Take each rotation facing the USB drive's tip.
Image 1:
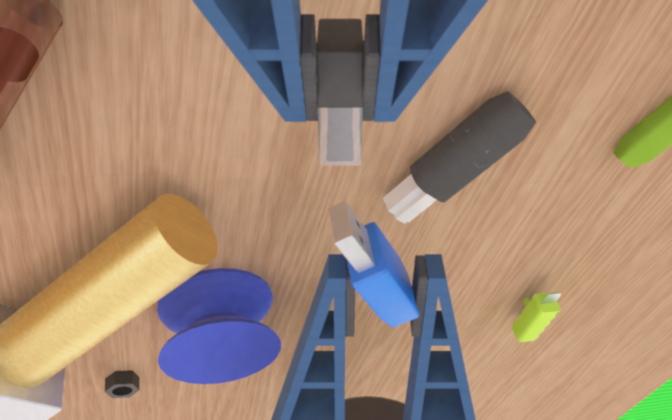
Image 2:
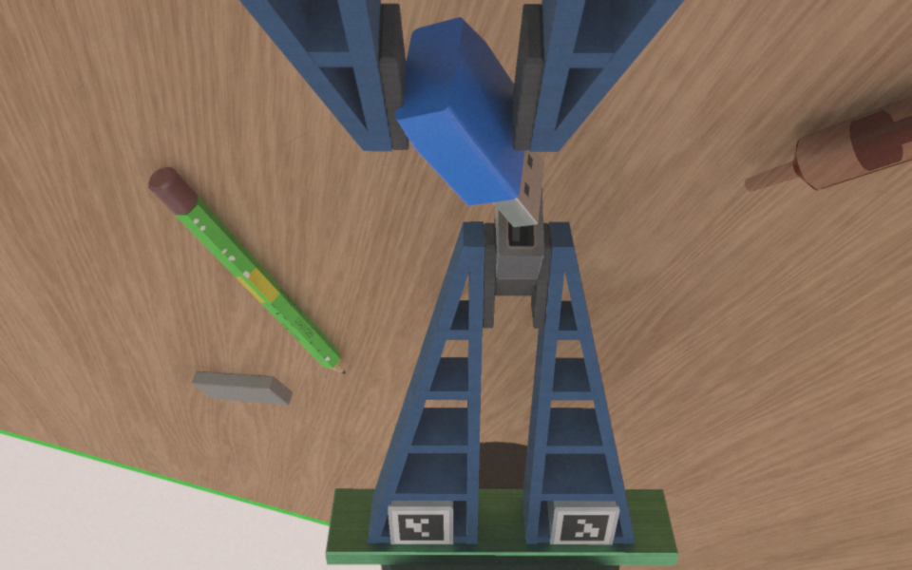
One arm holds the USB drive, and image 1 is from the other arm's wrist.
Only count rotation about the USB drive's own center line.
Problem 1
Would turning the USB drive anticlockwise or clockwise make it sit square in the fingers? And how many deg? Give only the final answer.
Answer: 8 deg clockwise
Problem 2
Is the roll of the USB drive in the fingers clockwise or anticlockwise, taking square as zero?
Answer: Anticlockwise
